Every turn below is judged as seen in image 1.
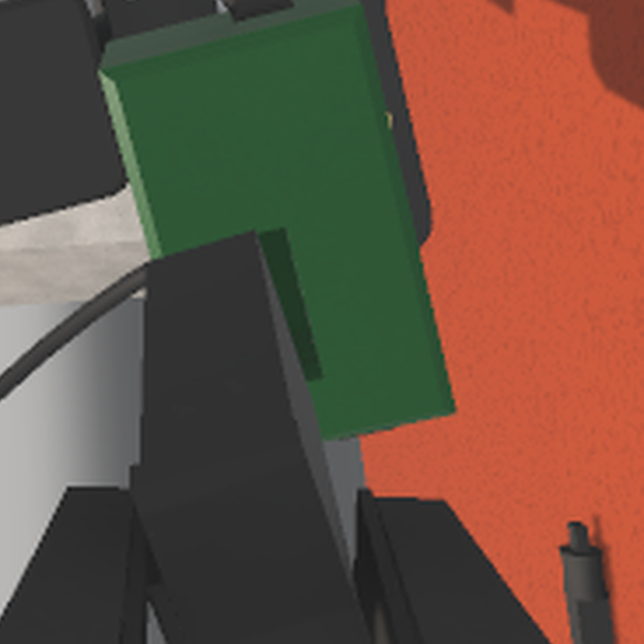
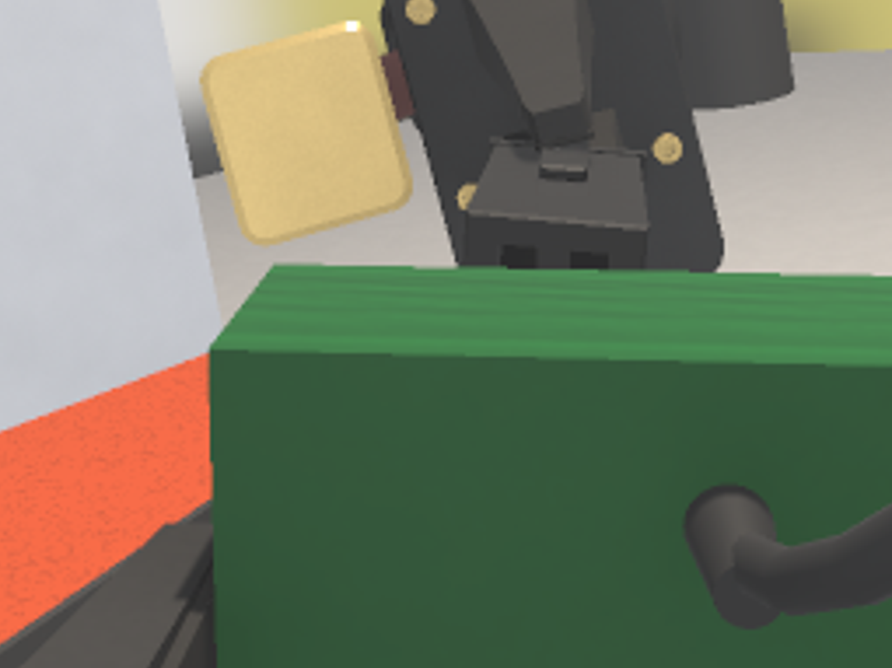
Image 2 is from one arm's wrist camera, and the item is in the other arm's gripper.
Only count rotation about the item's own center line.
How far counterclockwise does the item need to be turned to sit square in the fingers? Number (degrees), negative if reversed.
-18
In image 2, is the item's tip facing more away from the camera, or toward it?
toward
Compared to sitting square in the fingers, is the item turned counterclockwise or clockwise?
counterclockwise
